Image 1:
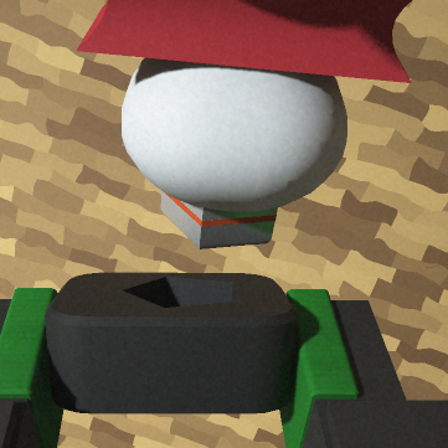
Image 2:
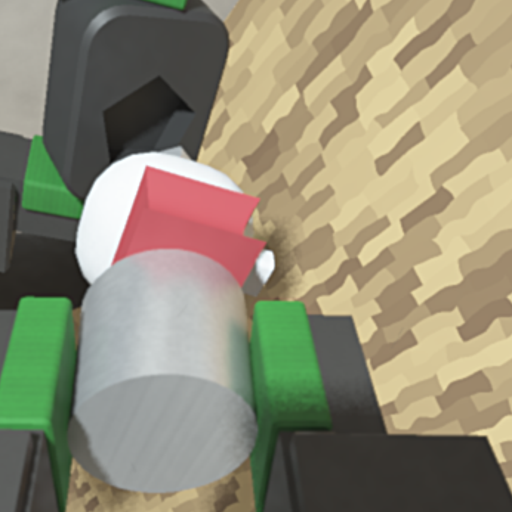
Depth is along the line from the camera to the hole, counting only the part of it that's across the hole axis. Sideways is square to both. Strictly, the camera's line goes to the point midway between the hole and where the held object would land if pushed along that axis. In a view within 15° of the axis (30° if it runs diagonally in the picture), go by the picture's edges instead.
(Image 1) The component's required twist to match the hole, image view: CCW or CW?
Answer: CCW

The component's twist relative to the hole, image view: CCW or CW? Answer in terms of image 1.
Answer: CW

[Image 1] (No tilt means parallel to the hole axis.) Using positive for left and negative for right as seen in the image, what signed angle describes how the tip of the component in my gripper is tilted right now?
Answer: 4°

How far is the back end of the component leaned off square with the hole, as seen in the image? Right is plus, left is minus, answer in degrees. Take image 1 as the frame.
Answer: 4°

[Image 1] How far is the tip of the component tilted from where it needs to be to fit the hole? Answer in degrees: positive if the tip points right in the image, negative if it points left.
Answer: -4°

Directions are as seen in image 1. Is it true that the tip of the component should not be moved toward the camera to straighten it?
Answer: No

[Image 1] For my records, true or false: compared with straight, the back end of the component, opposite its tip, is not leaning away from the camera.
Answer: True

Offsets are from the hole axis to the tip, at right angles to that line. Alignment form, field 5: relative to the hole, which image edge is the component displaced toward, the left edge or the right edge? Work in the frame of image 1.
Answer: Right edge

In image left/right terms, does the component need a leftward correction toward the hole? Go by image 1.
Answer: Yes
